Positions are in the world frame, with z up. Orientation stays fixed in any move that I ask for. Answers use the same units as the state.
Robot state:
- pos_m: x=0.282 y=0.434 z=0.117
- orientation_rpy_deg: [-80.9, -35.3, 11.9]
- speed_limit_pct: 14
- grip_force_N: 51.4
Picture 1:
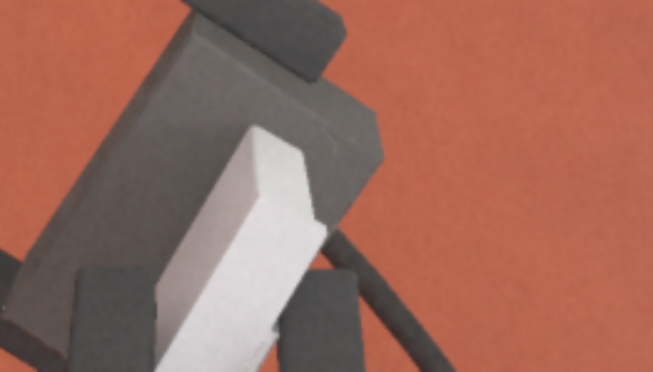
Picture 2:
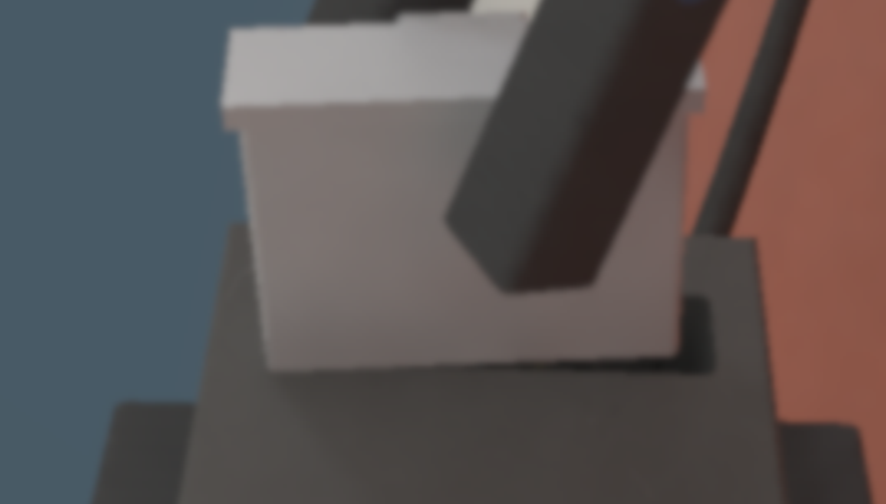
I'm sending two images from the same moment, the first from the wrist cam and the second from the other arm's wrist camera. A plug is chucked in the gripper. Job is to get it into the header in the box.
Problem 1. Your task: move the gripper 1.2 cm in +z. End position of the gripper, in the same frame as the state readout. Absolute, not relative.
x=0.282 y=0.434 z=0.129
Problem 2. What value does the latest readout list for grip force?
51.4 N
